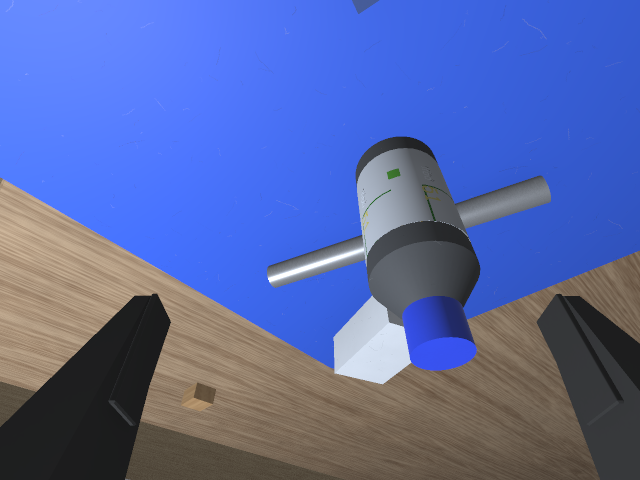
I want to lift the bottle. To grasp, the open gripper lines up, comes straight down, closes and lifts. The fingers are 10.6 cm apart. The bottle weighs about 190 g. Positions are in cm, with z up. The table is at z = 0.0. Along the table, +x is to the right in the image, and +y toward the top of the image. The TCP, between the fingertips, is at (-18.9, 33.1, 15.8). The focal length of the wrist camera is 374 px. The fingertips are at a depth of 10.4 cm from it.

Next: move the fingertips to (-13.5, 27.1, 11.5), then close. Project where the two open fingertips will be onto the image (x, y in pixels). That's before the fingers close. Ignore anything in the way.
(343, 307) and (567, 307)

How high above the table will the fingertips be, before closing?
11.5 cm

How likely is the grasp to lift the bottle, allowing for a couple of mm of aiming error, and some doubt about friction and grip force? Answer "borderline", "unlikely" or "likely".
likely
